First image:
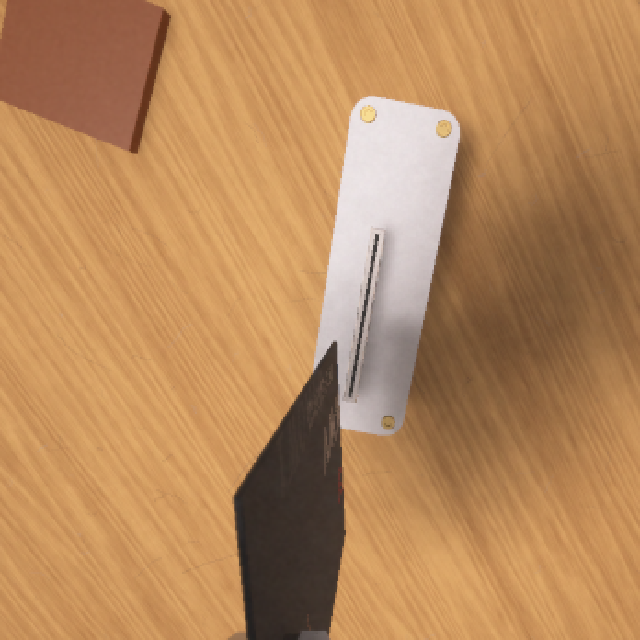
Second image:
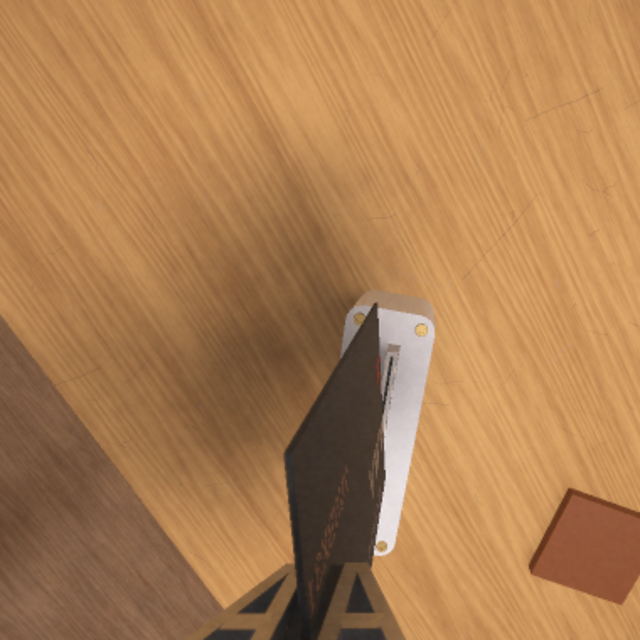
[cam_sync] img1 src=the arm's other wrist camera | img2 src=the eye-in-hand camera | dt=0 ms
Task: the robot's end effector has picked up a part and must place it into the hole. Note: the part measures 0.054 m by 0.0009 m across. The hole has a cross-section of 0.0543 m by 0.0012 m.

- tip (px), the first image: [339, 442]
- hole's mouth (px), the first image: [363, 319]
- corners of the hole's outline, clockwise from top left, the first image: [375, 237], [378, 237], [352, 394], [348, 394]
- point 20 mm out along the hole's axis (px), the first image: [359, 327]
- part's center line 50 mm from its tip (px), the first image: [311, 545]
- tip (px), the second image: [380, 394]
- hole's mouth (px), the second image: [380, 422]
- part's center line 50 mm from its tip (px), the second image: [355, 491]
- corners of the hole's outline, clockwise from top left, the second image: [389, 358], [393, 359], [372, 481], [369, 481]
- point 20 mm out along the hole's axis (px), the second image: [375, 446]
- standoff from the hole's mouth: 41 mm
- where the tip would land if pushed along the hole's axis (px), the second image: [390, 354]
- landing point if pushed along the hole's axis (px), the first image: [351, 399]
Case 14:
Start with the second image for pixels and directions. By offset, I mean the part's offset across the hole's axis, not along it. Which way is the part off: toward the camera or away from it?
Toward the camera, 28 mm.
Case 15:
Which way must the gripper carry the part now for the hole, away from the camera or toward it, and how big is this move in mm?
Away from the camera, 28 mm.
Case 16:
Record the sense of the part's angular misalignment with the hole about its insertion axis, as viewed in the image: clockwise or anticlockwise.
anticlockwise
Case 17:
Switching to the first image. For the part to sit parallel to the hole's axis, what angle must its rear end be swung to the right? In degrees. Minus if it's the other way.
0
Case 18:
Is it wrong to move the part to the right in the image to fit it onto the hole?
No
